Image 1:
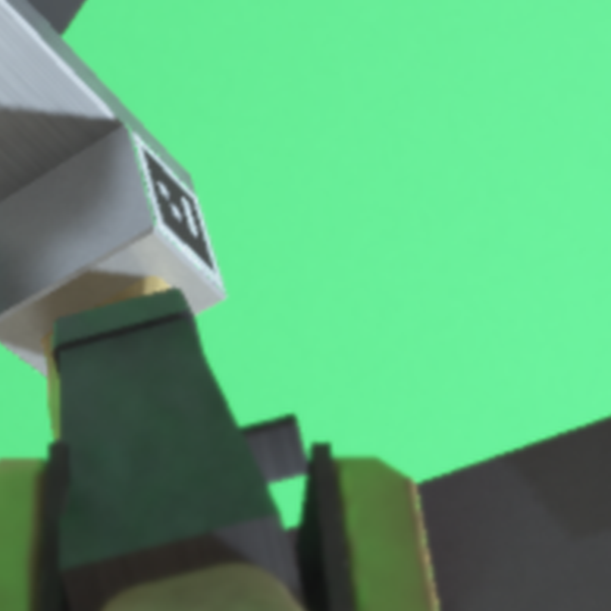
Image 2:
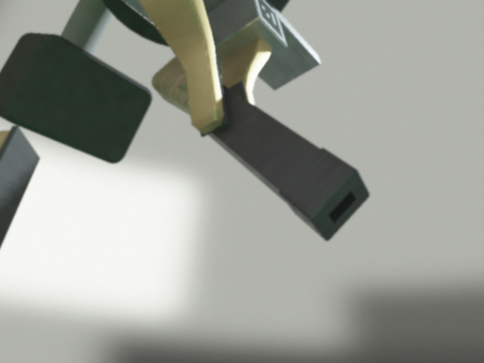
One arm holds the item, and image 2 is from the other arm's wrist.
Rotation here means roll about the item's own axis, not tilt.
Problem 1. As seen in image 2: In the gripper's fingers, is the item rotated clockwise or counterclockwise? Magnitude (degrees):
clockwise, 14°

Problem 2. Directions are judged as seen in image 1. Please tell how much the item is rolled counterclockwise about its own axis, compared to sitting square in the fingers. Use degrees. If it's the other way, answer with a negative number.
14

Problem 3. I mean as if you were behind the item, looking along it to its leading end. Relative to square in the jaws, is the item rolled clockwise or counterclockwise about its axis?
counterclockwise
